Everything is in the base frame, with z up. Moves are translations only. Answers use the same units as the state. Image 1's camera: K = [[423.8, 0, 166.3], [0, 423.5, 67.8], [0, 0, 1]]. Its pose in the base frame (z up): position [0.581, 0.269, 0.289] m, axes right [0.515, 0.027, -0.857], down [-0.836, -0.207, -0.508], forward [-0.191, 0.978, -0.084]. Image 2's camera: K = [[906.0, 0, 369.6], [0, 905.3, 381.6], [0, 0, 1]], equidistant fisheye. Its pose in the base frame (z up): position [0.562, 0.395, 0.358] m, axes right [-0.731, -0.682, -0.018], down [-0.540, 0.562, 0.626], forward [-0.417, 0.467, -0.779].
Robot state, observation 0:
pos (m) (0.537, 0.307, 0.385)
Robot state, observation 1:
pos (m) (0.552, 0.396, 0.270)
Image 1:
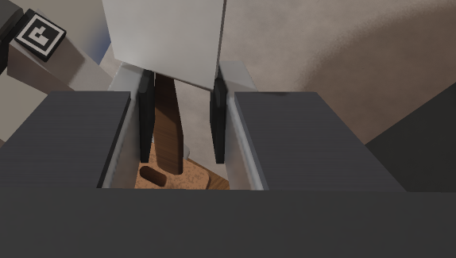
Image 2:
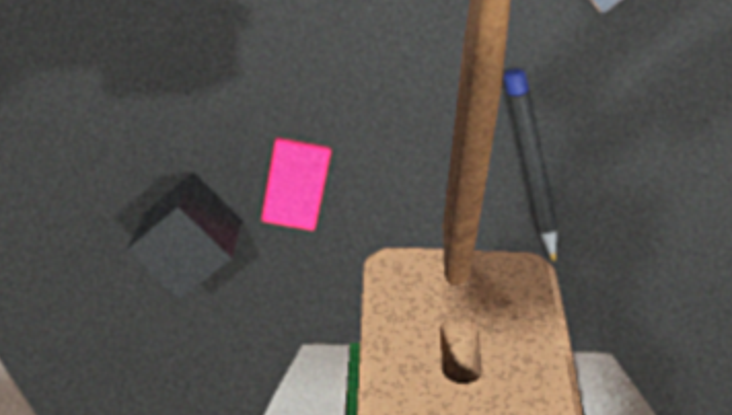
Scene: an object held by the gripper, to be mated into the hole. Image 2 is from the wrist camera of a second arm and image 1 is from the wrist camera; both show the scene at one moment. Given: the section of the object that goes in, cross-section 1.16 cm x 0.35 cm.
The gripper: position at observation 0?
(0.537, 0.307, 0.385)
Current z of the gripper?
0.270
